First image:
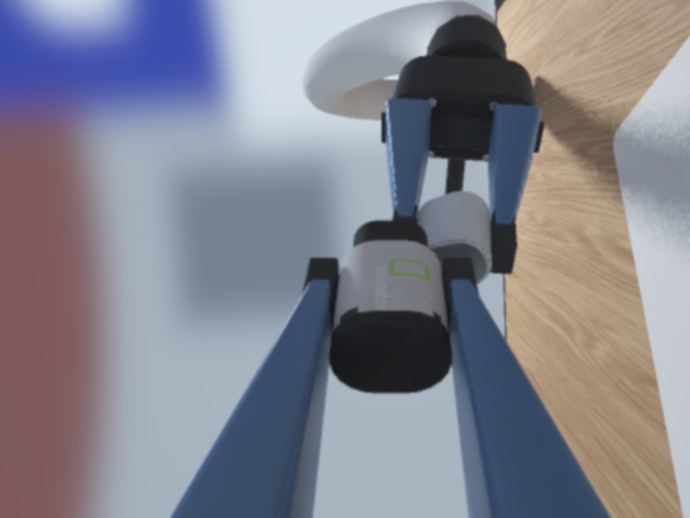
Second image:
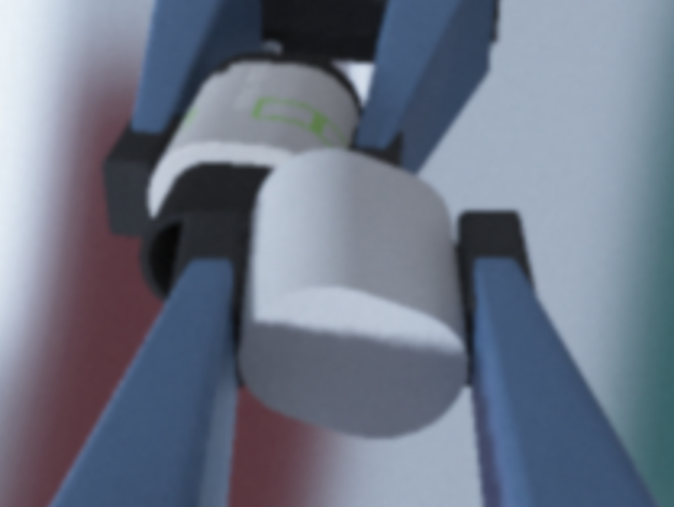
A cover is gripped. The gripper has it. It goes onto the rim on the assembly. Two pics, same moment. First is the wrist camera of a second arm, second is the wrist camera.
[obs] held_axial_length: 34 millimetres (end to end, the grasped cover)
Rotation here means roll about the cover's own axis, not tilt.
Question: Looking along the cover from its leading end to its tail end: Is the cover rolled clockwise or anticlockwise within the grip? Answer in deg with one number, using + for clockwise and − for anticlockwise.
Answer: -25
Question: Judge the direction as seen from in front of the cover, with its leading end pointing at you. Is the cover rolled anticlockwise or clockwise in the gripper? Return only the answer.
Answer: anticlockwise
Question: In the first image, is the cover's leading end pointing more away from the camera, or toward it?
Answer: toward
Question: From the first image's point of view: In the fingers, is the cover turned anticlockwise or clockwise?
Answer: anticlockwise
